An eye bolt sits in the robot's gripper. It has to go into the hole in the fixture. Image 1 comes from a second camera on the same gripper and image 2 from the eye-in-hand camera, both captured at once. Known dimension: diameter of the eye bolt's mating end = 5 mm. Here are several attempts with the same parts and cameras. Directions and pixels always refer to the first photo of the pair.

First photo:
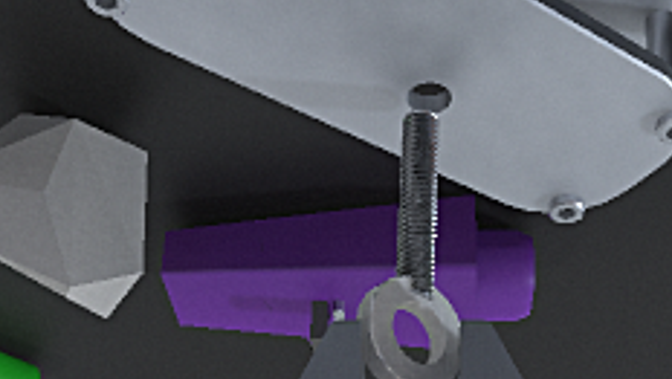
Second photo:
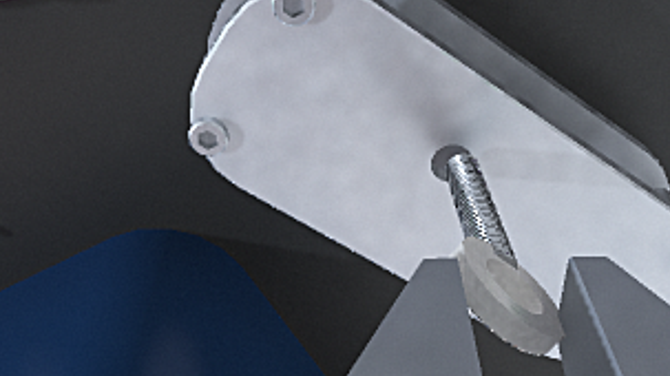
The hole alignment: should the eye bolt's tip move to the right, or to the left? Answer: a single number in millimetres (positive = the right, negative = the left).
1.1
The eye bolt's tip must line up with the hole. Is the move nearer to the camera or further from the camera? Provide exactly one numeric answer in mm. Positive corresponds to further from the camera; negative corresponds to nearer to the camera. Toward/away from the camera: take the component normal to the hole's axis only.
-0.8
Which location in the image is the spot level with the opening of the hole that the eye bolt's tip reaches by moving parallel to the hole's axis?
(420, 103)

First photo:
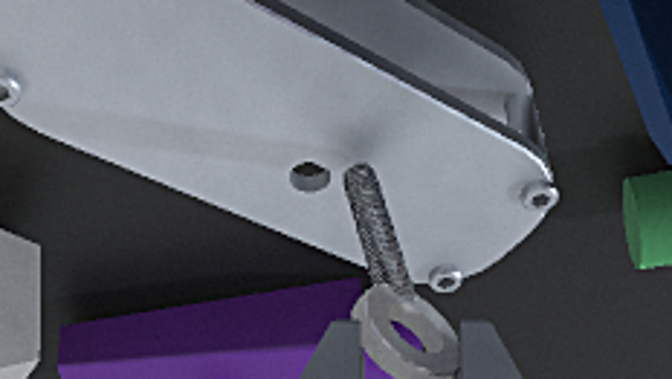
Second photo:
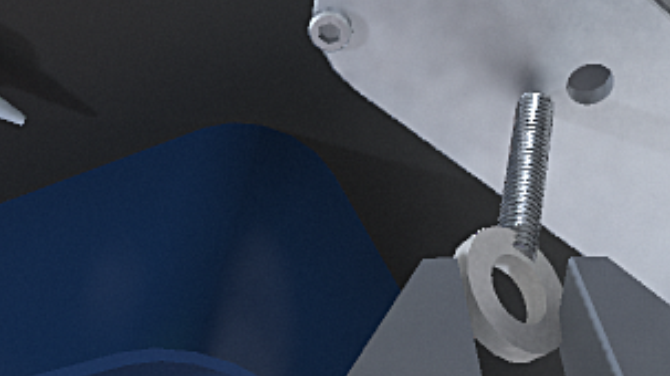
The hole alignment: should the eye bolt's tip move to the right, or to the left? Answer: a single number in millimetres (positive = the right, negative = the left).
-7.0
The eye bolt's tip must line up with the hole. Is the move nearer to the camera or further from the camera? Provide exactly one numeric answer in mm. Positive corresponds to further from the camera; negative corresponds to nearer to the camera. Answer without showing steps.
2.0
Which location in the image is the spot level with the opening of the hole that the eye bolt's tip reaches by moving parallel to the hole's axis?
(357, 163)
